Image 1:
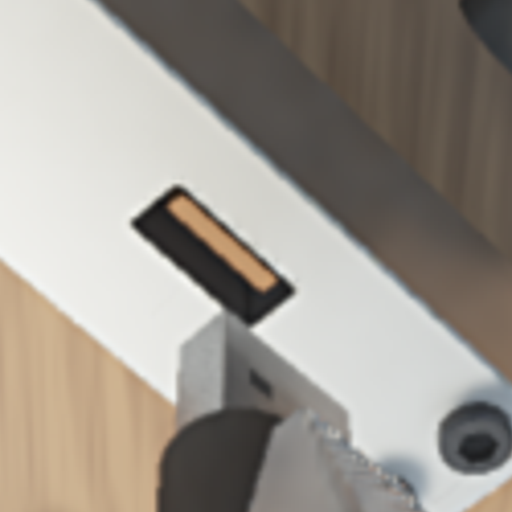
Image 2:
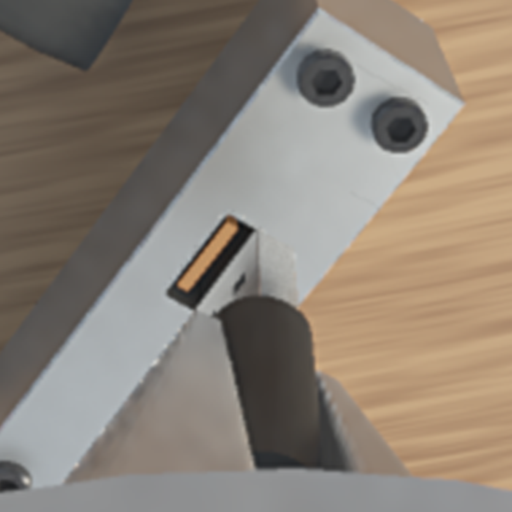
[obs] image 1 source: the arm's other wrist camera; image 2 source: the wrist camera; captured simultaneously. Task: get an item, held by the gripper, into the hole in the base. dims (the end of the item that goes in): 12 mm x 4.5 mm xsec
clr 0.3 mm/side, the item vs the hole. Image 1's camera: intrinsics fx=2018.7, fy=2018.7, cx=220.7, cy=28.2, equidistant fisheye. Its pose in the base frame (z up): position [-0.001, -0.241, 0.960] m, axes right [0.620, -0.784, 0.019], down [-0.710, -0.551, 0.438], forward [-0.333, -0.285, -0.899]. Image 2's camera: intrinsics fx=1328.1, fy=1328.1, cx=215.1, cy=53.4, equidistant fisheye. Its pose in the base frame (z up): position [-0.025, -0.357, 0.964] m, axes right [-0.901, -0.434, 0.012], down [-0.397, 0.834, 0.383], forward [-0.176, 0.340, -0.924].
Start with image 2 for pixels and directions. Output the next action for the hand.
Turn the item 2.4° clockwise, as seen from its tail end. Shift the item 0.30 cm to the left and 0.38 cm further from the camera. Then slide it straight in.
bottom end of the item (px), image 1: [264, 379]
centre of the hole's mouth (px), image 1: [214, 257]
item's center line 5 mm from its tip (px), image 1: [265, 422]
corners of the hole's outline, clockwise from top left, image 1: [124, 223], [177, 179], [301, 290], [248, 331]
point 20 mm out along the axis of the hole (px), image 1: [219, 432]
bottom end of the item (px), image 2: [243, 280]
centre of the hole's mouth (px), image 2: [214, 264]
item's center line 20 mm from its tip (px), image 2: [245, 406]
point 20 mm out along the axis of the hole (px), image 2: [216, 374]
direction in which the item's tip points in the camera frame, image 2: [0.01, -0.41, 0.91]
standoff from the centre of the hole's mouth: 0.94 cm
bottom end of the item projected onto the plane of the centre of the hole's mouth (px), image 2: [241, 233]
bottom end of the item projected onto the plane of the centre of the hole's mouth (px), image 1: [259, 301]
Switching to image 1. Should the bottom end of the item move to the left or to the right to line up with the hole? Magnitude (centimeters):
left, 0.31 cm
